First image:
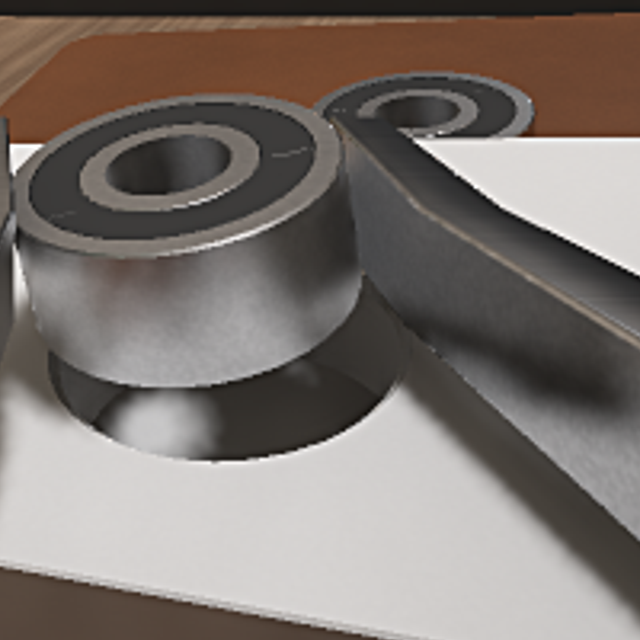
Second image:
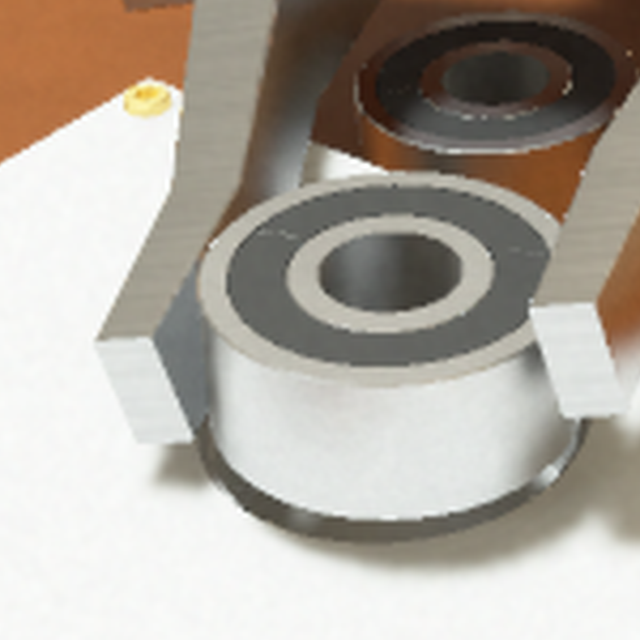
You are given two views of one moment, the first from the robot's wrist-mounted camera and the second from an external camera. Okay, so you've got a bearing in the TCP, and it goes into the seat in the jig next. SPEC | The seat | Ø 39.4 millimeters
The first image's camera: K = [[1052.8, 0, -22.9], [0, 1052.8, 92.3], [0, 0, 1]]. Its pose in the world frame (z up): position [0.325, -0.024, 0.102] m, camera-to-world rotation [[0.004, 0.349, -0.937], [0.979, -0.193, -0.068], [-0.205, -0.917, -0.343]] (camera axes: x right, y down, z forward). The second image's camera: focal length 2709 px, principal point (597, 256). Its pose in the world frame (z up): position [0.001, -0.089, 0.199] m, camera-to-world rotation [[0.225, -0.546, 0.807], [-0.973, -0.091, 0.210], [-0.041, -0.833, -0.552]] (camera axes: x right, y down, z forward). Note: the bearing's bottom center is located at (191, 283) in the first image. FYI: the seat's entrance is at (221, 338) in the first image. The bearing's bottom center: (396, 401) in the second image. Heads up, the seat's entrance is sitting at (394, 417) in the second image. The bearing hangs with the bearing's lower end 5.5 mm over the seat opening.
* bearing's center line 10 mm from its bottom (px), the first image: (177, 211)
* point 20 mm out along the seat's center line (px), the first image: (199, 188)
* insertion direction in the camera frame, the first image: [0.20, 0.92, 0.34]
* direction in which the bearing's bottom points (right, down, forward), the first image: [0.24, 0.91, 0.35]
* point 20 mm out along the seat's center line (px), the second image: (378, 260)
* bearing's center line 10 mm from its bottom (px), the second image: (392, 322)
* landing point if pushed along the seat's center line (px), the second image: (401, 443)
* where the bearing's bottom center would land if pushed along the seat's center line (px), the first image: (198, 321)
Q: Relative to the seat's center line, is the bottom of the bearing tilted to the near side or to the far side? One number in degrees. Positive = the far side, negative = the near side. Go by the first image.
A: 1
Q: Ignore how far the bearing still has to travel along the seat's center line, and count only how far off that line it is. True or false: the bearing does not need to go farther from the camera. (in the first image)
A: True
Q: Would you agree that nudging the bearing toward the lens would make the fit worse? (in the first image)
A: No
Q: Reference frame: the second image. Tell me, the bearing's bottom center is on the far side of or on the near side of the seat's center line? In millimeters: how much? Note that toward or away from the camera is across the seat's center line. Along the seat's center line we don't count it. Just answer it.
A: 5 mm to the near side
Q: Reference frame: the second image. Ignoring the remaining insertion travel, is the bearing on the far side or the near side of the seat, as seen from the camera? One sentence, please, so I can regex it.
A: It is on the near side.
